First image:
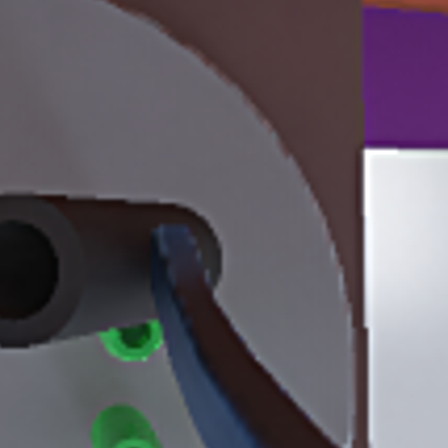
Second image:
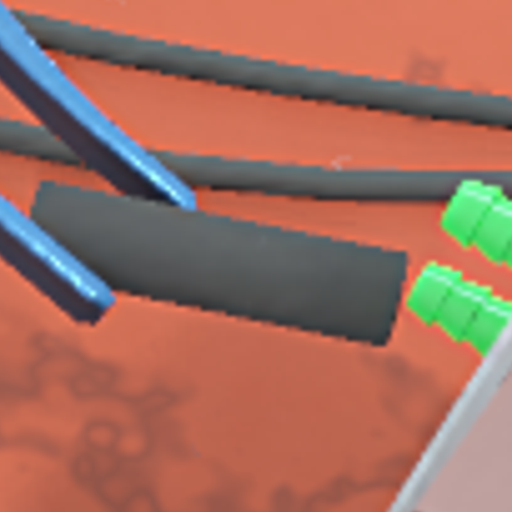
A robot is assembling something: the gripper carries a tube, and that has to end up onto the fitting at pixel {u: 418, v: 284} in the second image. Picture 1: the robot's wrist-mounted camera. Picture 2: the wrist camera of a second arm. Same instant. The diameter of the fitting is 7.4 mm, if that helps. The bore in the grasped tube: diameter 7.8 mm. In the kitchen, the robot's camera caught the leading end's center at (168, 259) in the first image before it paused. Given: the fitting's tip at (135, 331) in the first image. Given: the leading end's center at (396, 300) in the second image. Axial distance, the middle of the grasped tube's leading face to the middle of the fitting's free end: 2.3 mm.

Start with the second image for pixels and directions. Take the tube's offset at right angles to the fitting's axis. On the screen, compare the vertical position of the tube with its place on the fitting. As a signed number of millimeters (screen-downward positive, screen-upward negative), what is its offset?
+3.0 mm
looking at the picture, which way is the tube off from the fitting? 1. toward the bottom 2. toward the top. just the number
1
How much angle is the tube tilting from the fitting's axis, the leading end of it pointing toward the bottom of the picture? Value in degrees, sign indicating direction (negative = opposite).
-18
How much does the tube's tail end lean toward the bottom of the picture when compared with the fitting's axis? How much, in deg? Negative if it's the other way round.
+18
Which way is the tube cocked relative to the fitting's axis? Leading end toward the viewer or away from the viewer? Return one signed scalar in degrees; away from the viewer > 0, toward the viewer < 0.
+13
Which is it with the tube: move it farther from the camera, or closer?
Move it closer to the camera, 8.2 mm.
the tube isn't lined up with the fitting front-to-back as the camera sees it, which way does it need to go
forward, toward the camera
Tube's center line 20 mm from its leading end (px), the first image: (114, 263)
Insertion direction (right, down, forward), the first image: [-0.02, 0.16, 0.99]
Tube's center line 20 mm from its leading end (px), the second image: (241, 269)
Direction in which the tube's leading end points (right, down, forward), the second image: [0.97, 0.22, -0.09]
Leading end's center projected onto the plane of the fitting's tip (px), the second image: (412, 309)
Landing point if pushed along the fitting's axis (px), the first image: (165, 257)
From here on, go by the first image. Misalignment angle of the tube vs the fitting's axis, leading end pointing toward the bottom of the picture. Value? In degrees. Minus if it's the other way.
+3
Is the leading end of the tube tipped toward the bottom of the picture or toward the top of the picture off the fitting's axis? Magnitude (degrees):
3° down
